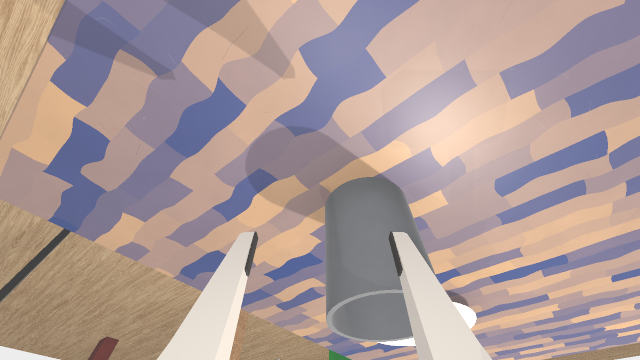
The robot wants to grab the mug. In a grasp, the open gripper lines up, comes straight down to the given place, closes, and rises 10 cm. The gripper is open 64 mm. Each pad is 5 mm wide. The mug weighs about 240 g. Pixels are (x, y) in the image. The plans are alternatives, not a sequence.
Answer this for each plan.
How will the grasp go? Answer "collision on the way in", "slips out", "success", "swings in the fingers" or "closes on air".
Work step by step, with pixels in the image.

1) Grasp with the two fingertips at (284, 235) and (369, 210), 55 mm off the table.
Way in: clear.
Between the pads: nothing. They close 12 mm to the side of it.
Answer: closes on air

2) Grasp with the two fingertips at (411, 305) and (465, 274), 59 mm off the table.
Way in: clear.
Between the pads: nothing. They close 9 mm to the side of it.
Answer: closes on air
